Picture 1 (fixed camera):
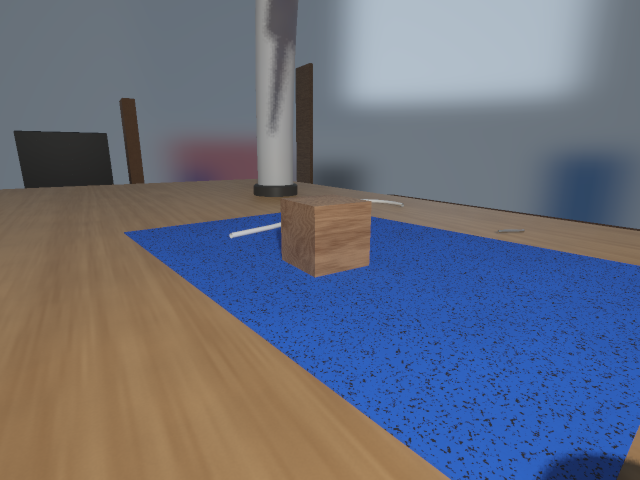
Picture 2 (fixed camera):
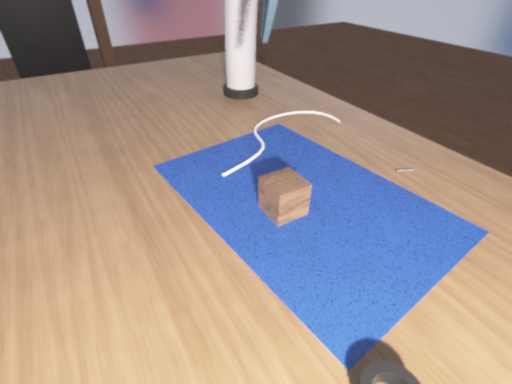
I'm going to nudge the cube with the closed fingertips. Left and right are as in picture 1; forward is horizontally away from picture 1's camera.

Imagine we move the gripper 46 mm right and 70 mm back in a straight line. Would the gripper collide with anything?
No
